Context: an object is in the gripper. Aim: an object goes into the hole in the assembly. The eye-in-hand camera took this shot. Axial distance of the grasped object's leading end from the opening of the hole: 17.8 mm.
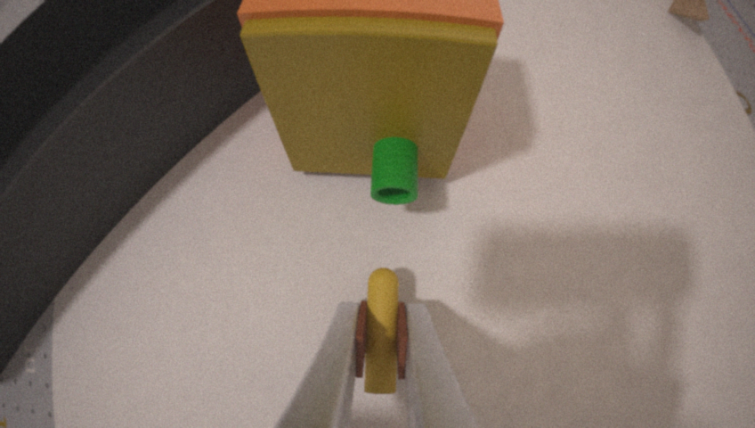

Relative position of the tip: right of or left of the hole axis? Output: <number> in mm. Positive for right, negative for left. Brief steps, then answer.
Tip at (383, 267), hole at (393, 195)
Gap along the axis ≈ 17.8 mm
Pushed straight in, it lands at (386, 211)
Its miss has a component of 6.8 px left
Scale that way ≈ 3.4 px/mm
Offset = 6.8 / 3.4 = 2.0 mm
Answer: -2.0
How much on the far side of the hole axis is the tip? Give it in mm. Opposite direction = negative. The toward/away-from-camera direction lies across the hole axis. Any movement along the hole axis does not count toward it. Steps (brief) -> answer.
Tip at (383, 267), hole at (393, 195)
Gap along the axis ≈ 17.8 mm
Pushed straight in, it lands at (386, 211)
Its miss has a component of 15.8 px farther from the camera
Scale that way ≈ 1.27 px/mm
Offset = 15.8 / 1.27 = 12.4 mm
Answer: 12.4
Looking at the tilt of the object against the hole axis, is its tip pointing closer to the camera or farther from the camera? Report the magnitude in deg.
closer, 1°
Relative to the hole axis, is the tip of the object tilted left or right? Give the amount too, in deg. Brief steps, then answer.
Tip at (383, 267)
30 mm back along its center line: (380, 370)
If it were straight, that would be at (378, 370)
The difference has a component of 2.5 px right
At about 3.53 px/mm, that's 2.5 / 3.53 = 0.7 mm
Its tail end leans asin(0.7 / 30) = 1° that way, so its tip points left
Answer: left, 1°
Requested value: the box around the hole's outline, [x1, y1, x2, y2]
[377, 189, 410, 202]
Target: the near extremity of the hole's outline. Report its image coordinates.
(394, 189)
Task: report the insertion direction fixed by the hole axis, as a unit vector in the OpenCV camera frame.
[0.06, -0.94, 0.34]
